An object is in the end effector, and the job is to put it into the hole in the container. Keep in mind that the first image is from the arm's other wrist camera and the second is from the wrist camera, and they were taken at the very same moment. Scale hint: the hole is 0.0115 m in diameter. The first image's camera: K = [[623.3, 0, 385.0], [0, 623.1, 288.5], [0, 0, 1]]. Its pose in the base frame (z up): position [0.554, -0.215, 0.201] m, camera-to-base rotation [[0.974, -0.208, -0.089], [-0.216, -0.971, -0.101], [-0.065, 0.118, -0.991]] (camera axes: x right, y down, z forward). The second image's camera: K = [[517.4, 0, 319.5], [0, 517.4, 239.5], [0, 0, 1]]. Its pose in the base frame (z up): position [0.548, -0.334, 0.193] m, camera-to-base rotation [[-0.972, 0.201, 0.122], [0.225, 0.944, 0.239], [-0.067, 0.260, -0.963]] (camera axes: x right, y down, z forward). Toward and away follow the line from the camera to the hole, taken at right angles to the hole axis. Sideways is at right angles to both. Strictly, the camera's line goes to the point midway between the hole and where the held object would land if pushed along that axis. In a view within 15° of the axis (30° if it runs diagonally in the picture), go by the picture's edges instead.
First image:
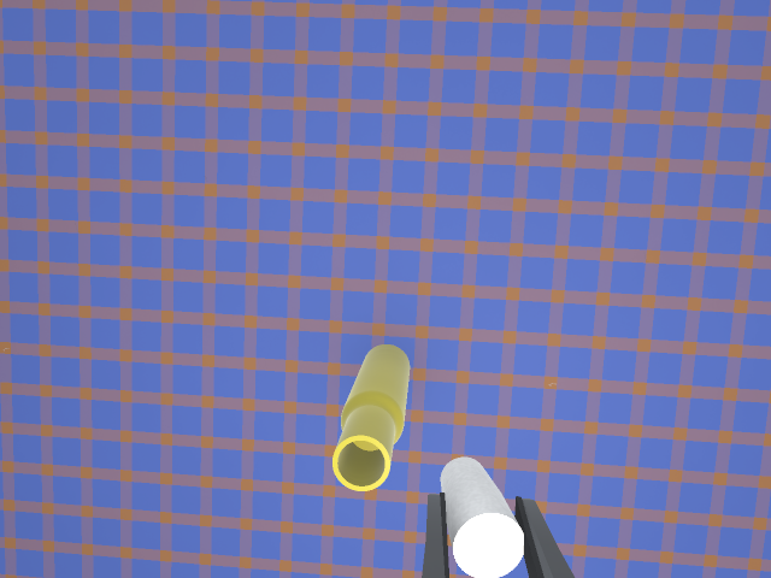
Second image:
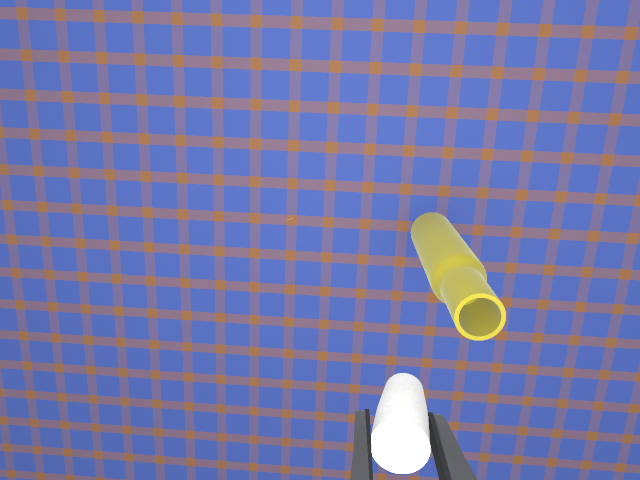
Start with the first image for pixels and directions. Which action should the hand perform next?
Tilt the object's rear end 8° left and 3° toward the camera, pivoting on its tip. Shift the object 22 mm left and 10 mm away from the camera. Then slide it straight in.
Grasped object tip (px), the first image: x=463, y=478
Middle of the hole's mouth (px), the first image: x=361, y=463
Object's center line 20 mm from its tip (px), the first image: x=485, y=536
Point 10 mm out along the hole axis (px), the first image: x=356, y=481
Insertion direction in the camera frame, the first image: [0.07, -0.12, 0.99]
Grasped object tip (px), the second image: x=404, y=390
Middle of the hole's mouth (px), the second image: x=480, y=317
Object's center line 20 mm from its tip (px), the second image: x=400, y=438
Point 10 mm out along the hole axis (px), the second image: x=489, y=333
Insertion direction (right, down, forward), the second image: [0.07, -0.26, 0.96]
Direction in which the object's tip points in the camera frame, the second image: [0.19, -0.19, 0.96]
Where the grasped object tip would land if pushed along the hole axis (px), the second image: x=395, y=342
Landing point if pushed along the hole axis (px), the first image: x=456, y=433
